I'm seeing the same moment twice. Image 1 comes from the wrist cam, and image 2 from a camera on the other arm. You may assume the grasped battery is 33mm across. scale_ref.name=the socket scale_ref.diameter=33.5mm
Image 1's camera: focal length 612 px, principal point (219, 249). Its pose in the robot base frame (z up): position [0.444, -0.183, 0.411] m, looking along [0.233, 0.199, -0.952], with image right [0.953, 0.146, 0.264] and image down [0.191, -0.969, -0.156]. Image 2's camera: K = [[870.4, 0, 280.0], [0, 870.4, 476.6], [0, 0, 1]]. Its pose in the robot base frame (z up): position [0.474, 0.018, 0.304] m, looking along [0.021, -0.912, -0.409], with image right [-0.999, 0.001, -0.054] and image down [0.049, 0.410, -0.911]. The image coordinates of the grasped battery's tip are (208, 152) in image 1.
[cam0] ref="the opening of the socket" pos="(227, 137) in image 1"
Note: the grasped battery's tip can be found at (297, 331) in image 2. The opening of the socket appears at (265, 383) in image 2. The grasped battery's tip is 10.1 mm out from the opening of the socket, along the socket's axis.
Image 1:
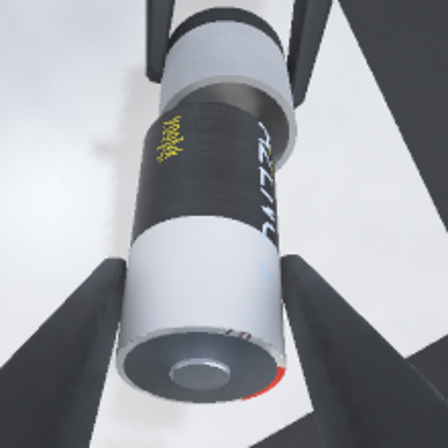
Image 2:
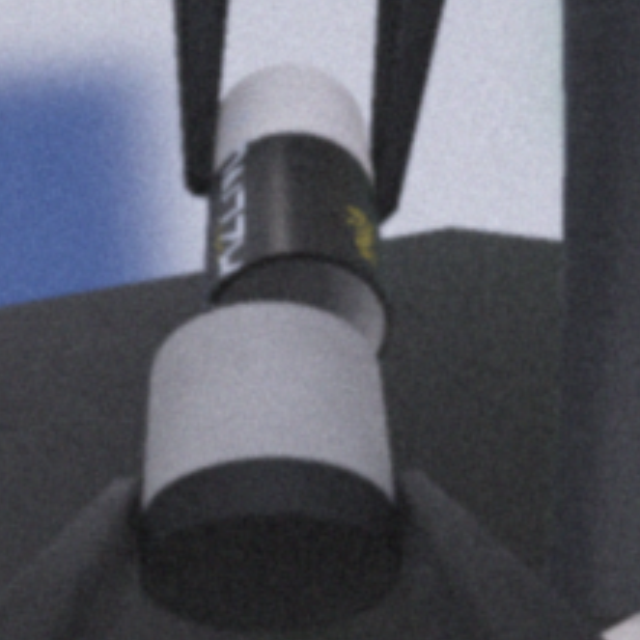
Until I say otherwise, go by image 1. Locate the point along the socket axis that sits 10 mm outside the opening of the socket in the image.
(228, 160)
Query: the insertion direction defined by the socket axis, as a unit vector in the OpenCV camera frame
[-0.02, -0.73, 0.68]
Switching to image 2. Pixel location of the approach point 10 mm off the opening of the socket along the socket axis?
(264, 338)
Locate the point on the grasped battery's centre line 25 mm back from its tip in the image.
(292, 242)
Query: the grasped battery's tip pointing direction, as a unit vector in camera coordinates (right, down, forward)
[0.02, 0.78, -0.62]
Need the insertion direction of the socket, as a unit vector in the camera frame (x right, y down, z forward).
[0.03, 0.84, -0.55]
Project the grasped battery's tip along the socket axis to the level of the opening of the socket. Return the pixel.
(299, 377)
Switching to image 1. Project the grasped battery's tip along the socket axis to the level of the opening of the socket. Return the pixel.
(208, 128)
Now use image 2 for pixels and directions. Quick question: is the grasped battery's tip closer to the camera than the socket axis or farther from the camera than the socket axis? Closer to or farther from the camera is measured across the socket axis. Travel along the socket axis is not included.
closer
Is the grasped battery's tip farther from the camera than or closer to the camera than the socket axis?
closer
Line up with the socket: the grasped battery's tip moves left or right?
left
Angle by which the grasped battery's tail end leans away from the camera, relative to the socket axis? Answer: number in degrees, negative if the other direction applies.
5.4
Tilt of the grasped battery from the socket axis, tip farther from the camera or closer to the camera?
closer
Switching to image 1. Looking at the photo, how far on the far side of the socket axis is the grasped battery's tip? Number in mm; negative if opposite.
-3
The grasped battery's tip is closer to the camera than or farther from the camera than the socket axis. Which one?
closer
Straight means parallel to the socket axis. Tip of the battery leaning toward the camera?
Yes
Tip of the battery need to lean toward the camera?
No
